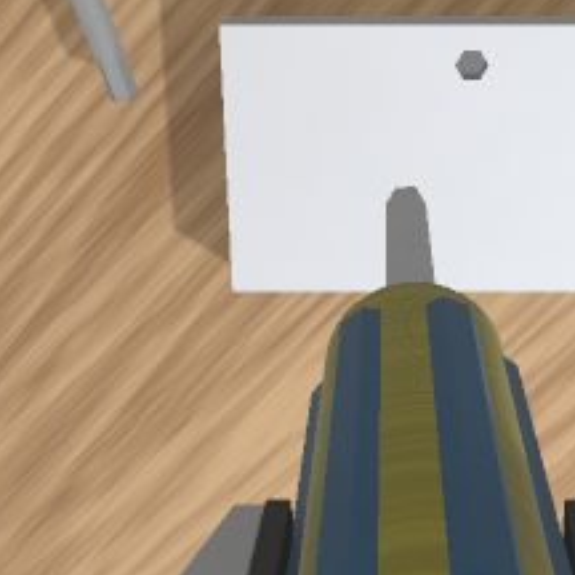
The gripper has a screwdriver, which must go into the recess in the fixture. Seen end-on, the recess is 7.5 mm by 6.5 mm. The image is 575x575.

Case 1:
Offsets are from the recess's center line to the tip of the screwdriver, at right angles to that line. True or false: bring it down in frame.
False
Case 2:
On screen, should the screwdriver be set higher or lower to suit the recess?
higher
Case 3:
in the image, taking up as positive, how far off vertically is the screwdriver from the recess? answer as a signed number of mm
-9.5 mm
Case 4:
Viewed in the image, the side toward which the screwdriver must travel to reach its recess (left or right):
Right
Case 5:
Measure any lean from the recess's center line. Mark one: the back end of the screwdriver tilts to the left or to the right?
right
